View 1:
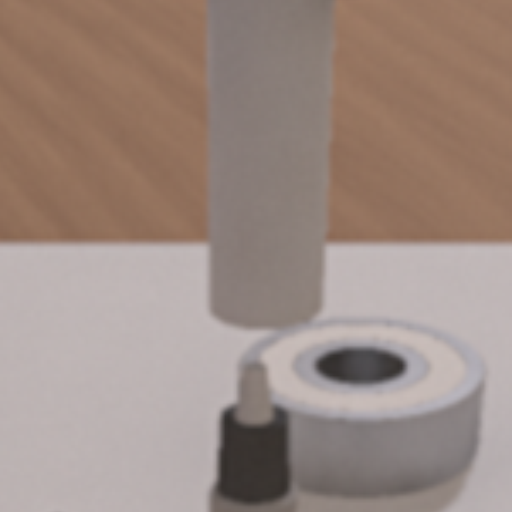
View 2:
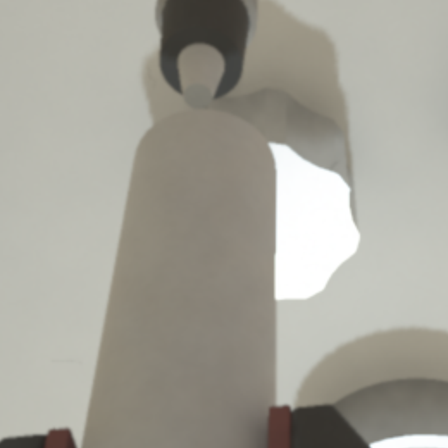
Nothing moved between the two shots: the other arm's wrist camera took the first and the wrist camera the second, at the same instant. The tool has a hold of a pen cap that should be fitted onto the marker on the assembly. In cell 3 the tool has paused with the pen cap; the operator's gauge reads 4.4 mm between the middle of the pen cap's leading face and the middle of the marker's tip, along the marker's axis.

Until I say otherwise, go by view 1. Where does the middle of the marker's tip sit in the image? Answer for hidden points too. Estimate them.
(255, 366)
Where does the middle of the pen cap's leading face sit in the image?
(265, 308)
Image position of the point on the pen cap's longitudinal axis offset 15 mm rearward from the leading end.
(268, 162)
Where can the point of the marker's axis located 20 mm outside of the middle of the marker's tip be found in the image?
(257, 170)
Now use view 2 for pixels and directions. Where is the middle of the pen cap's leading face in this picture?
(206, 168)
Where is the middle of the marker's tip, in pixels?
(197, 96)
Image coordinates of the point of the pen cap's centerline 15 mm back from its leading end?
(195, 283)
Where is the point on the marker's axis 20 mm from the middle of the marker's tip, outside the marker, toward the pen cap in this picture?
(181, 241)
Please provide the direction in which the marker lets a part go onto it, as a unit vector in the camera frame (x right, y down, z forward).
[-0.10, -0.63, 0.77]
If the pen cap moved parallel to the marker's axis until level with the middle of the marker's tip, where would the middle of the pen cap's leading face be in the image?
(208, 140)
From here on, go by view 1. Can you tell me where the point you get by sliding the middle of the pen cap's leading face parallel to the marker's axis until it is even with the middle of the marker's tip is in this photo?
(264, 348)
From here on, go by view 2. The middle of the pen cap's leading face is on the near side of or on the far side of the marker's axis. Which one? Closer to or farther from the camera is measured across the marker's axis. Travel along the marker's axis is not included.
far side
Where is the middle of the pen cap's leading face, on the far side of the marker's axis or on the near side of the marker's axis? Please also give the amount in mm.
4.1 mm to the far side
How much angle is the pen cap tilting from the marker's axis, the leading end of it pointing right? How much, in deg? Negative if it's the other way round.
0
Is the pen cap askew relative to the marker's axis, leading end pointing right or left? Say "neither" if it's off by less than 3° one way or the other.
neither
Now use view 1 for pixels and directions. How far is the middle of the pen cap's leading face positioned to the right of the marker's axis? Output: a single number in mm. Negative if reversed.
1.0
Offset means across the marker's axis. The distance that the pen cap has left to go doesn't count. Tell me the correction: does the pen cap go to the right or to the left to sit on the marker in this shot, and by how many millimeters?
To the left, 1.0 millimeters
